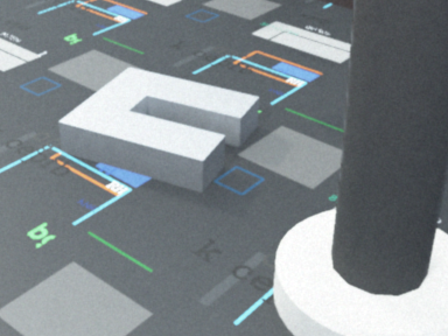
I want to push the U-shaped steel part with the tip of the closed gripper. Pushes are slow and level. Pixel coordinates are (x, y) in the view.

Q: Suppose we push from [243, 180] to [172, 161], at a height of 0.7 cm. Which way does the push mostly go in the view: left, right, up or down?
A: left

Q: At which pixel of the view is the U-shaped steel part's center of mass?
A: [157, 122]

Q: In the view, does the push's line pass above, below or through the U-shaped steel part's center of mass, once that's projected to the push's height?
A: Below it

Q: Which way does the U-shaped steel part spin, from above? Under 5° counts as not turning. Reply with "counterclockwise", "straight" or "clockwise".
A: clockwise
